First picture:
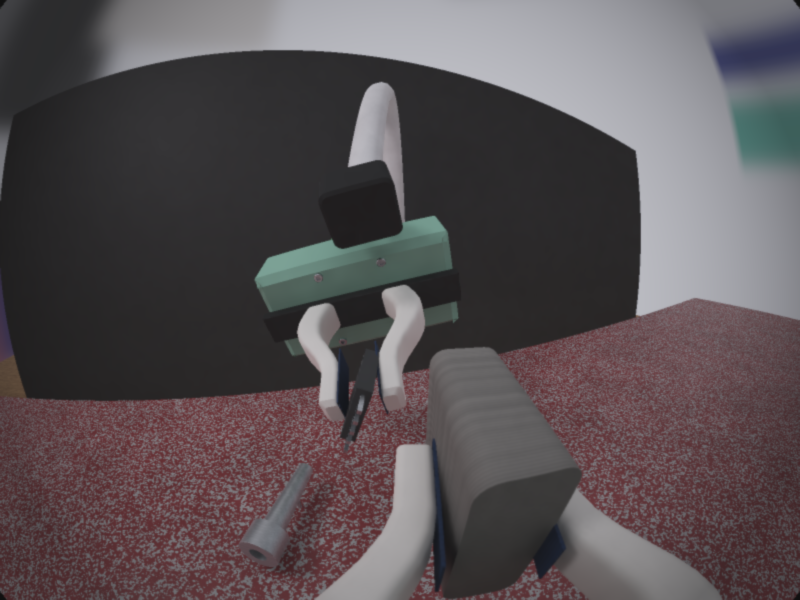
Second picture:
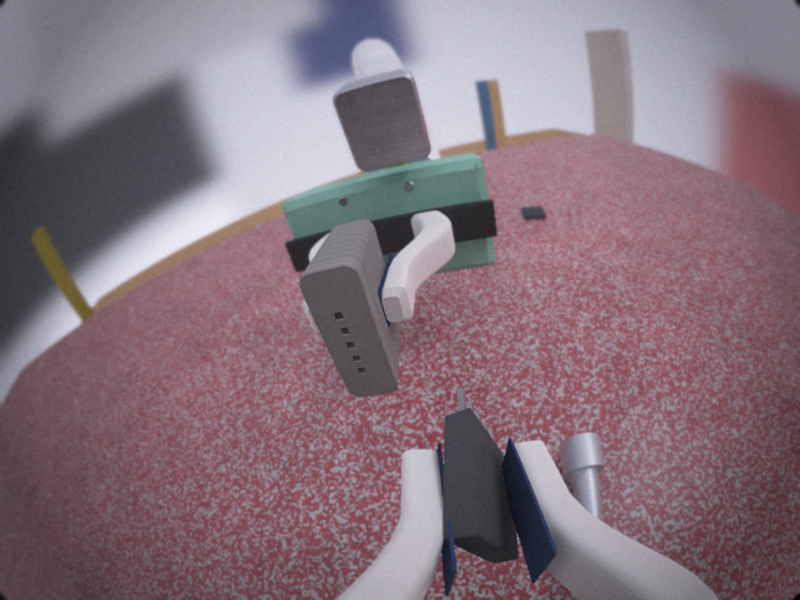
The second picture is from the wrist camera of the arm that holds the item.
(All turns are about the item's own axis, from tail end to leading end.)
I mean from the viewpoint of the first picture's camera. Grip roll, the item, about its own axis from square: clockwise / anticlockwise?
clockwise
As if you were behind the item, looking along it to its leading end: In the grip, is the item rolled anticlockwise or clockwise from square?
anticlockwise
